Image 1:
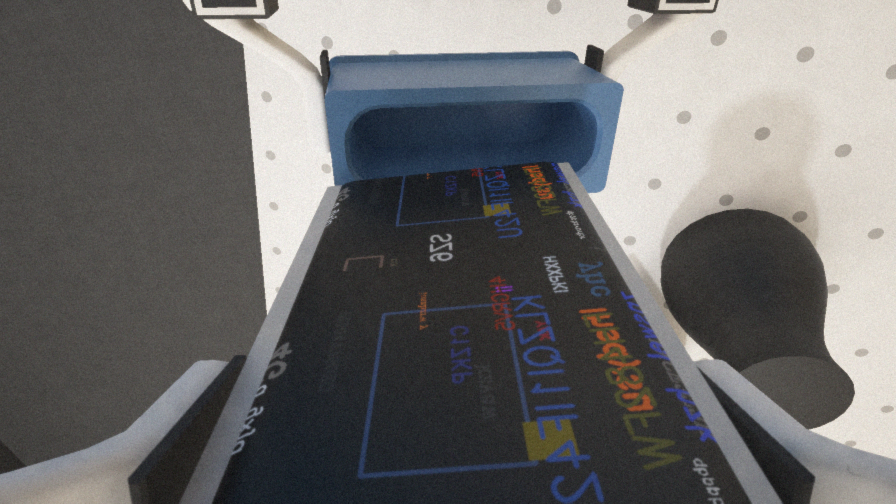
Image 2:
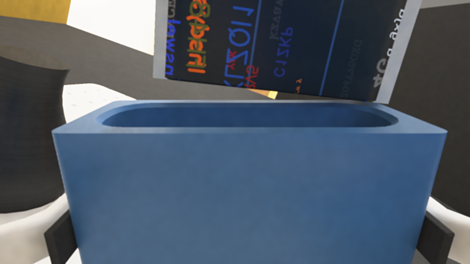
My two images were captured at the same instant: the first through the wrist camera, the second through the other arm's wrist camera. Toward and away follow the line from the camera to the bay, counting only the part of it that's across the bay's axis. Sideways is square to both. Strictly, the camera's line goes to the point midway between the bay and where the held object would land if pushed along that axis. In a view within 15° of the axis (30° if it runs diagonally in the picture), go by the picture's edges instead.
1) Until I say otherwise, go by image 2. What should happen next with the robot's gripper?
Tilt the grasped book's tail end 7° left, pivoting on its leading end. Turn it 6° clockwise, as seen from its tail end. Shift the grasped book 5.4 mm left and 13.9 mm towards the camera. Then guide it straight in.
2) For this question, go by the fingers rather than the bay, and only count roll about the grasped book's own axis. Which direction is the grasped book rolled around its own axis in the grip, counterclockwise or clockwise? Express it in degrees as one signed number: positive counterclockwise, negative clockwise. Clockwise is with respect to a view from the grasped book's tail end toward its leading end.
+6
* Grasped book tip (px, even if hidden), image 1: [451, 203]
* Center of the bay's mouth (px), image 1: [477, 146]
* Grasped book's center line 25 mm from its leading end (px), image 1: [454, 254]
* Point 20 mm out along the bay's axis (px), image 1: [495, 178]
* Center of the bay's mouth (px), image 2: [245, 112]
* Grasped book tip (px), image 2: [268, 85]
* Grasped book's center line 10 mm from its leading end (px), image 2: [275, 47]
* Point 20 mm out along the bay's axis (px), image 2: [247, 18]
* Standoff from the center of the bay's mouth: 4.2 mm
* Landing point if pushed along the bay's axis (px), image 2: [267, 100]
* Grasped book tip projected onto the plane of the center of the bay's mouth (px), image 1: [449, 196]
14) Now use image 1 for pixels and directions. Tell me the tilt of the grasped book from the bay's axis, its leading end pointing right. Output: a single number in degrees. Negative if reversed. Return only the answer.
+6
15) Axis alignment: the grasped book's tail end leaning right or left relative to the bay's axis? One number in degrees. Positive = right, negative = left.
-6
